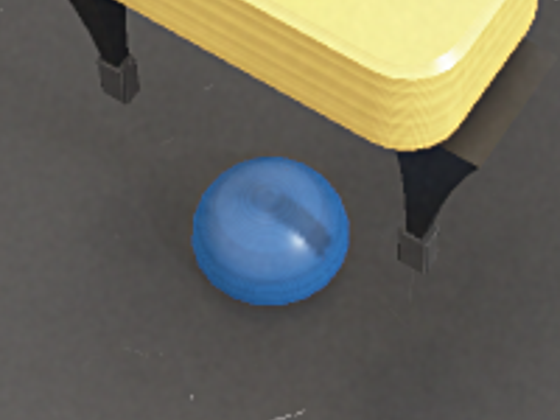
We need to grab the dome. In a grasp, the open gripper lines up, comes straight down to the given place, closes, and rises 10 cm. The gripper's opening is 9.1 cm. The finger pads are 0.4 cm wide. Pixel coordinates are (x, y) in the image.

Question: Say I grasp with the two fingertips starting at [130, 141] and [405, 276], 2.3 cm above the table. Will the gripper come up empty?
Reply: Yes
